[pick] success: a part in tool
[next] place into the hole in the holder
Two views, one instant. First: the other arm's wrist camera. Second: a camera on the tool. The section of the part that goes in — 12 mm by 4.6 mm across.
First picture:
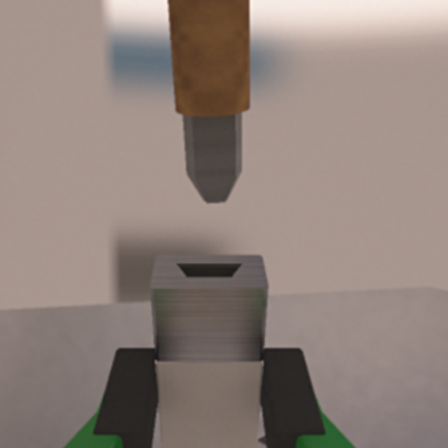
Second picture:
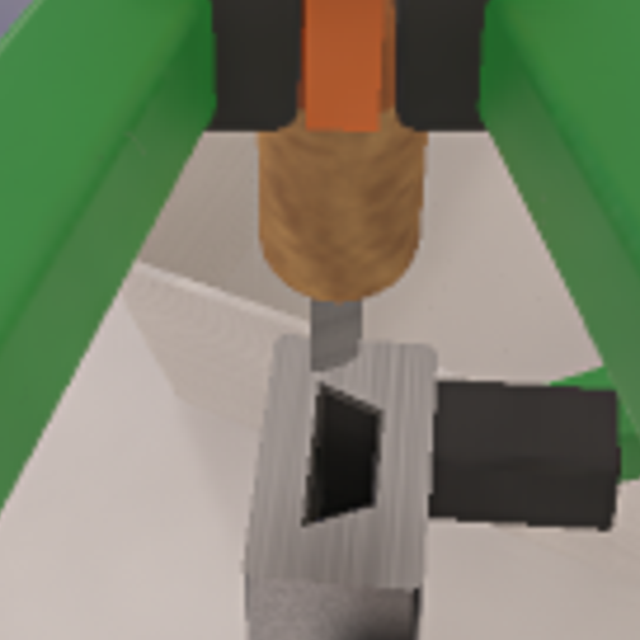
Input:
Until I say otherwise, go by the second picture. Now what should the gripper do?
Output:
Swing the part's rear end 3° away from the camera, pivoting on its tip. Turn it 3° clockwise, as seen from its rear end. Shift the part 0.9 mm right and 1.5 mm towards the camera. Then guide it straight in.
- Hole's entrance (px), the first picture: (209, 270)
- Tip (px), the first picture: (216, 201)
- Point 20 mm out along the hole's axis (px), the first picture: (209, 184)
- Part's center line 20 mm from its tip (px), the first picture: (212, 102)
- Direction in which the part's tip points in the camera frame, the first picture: [0.04, 0.84, 0.54]
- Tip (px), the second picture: (336, 345)
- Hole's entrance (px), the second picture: (345, 454)
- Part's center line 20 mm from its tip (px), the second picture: (340, 221)
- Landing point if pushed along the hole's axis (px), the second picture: (336, 440)
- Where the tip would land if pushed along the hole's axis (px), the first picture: (215, 268)
